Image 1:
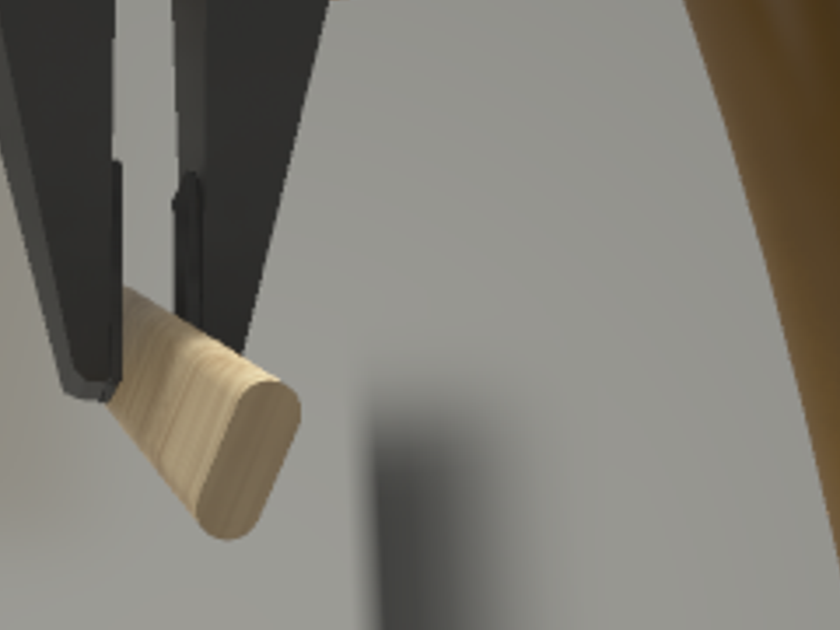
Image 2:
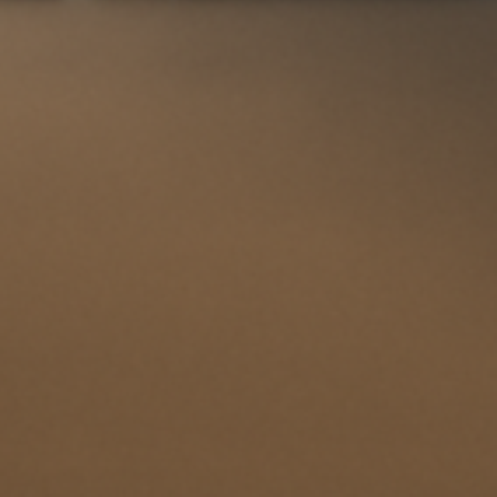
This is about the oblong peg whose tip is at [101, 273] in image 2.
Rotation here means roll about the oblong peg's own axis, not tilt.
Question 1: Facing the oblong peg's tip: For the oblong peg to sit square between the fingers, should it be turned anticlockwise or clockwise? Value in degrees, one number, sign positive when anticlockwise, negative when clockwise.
15
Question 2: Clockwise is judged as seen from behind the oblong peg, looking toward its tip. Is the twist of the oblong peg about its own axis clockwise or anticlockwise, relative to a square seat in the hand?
anticlockwise
